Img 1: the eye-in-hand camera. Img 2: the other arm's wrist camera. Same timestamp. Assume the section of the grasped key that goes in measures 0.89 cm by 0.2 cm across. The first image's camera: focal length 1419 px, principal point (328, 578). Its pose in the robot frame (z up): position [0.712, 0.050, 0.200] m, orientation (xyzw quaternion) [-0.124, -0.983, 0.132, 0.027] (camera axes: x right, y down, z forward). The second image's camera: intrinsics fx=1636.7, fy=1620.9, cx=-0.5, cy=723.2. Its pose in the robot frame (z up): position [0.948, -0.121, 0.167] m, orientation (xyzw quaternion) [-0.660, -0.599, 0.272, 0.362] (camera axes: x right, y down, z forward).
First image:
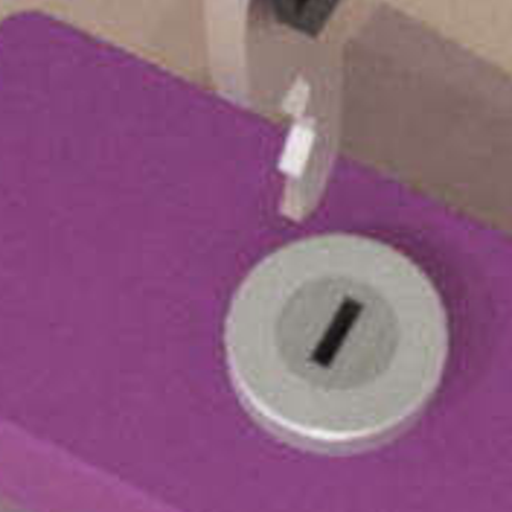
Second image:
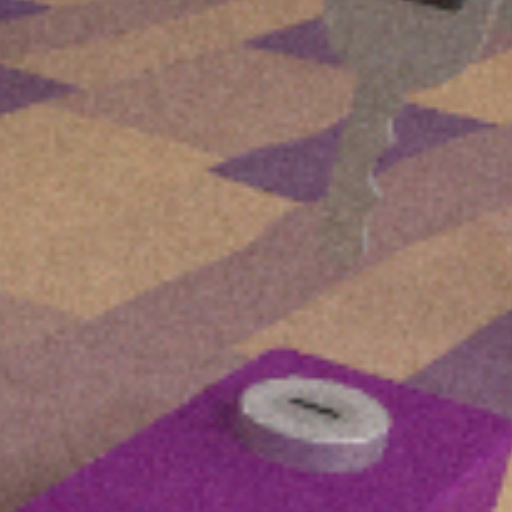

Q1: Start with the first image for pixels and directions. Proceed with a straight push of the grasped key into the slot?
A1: Not yet. Swing the grasped key's upper end 3.9° away from the viewer, pivoting on its leading end. Shift the grasped key 3.5 mm to the right and 1.7 mm toward the viewer. Then slide it straight in.
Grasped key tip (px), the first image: (310, 193)
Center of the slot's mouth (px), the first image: (337, 332)
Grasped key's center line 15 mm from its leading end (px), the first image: (310, 116)
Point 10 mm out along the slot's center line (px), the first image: (339, 294)
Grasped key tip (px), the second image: (337, 261)
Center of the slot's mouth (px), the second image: (315, 408)
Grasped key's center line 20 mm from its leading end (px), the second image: (370, 142)
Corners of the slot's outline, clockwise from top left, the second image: (288, 402), (294, 397), (343, 413), (336, 418)
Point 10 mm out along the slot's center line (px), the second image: (326, 356)
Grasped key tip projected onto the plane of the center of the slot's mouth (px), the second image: (305, 414)
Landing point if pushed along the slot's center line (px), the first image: (308, 318)
